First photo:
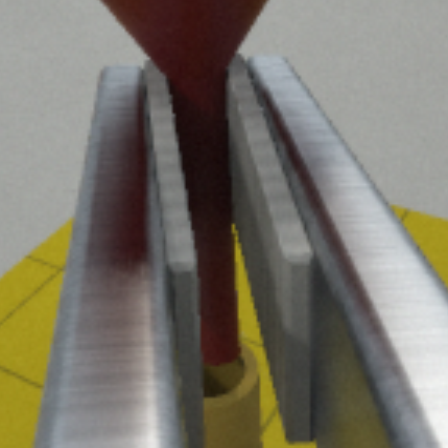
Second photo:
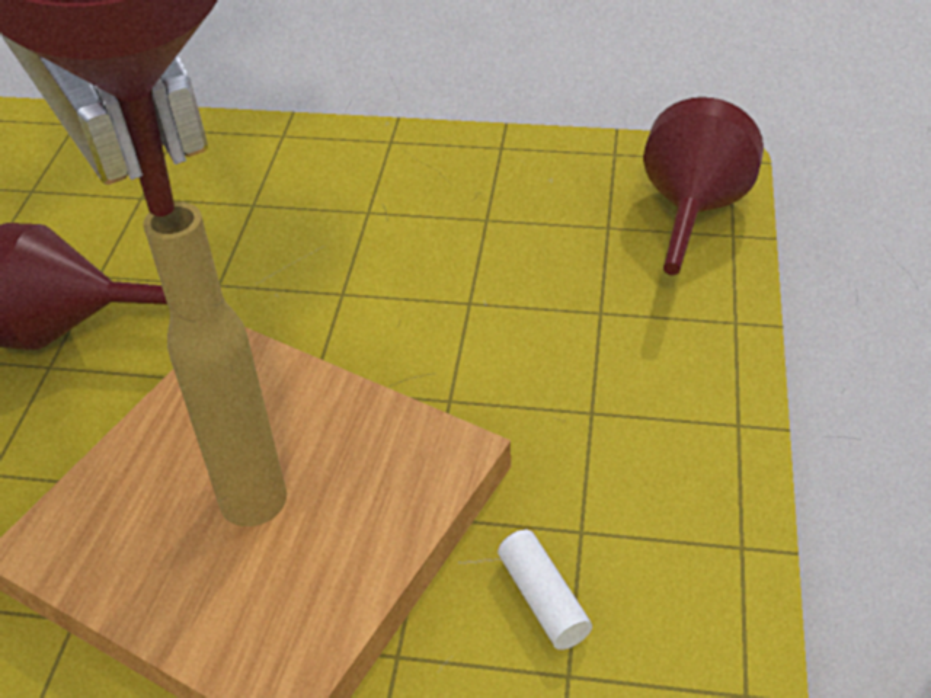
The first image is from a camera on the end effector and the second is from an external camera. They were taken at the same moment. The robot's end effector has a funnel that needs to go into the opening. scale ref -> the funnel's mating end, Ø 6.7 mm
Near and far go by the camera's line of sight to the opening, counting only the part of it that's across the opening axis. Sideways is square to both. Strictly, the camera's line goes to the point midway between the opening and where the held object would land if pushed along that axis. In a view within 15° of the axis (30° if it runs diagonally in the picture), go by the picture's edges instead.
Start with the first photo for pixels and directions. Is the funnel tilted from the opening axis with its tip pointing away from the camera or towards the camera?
Towards

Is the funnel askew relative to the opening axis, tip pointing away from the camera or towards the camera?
Towards

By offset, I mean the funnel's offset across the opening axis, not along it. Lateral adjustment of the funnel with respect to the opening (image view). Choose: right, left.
Left

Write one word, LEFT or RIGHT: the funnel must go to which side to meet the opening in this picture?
LEFT

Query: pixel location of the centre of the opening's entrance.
(206, 368)

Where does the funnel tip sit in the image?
(216, 351)

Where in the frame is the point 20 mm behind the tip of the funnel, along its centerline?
(202, 177)

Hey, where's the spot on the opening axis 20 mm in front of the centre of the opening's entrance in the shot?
(196, 213)

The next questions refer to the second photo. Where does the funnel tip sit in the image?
(161, 206)

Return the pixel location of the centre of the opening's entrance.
(172, 220)

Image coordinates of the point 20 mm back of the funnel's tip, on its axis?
(143, 135)

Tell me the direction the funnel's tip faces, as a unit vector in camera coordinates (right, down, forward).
[-0.05, 0.57, 0.82]

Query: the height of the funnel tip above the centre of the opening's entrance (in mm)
3

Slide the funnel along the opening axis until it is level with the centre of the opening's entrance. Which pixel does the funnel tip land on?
(164, 218)

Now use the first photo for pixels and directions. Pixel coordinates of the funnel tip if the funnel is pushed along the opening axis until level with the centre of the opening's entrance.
(218, 375)
